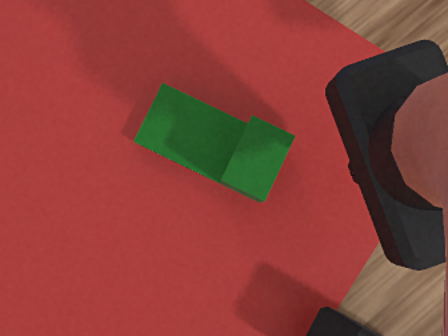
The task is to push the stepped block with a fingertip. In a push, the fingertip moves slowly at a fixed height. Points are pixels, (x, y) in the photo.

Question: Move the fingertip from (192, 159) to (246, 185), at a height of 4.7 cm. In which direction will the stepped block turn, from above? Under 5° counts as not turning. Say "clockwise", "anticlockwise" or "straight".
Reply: anticlockwise
